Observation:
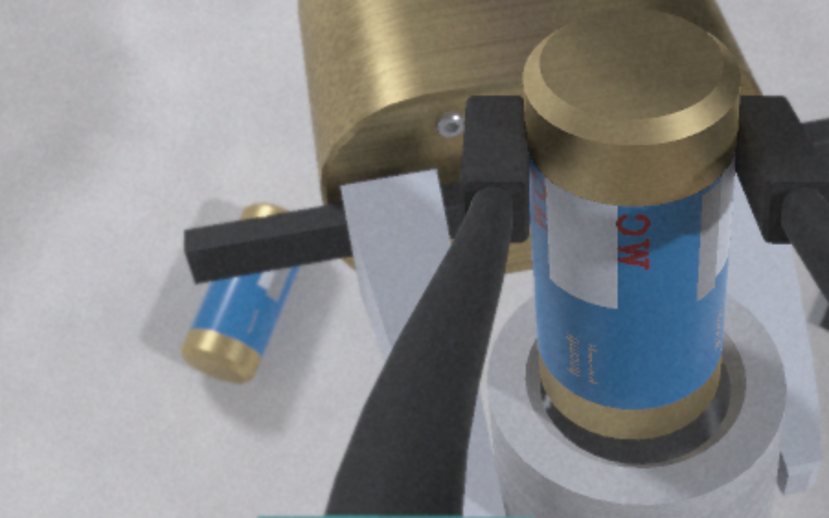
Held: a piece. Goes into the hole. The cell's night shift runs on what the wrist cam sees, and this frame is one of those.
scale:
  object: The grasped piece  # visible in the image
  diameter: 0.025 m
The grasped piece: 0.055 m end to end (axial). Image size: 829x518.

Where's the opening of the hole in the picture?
[634, 373]
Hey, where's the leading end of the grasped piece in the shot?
[628, 373]
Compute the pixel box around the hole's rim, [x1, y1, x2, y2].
[539, 302, 731, 454]
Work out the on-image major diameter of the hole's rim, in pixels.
192 px
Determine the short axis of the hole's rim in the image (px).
152 px
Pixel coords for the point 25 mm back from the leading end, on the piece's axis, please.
[629, 246]
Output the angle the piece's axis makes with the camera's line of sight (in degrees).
39°
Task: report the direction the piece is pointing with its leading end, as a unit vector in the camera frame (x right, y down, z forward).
[0.06, 0.81, 0.59]
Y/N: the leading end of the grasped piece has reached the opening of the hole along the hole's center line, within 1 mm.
yes
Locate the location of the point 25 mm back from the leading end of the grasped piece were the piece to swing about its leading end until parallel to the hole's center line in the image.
[629, 246]
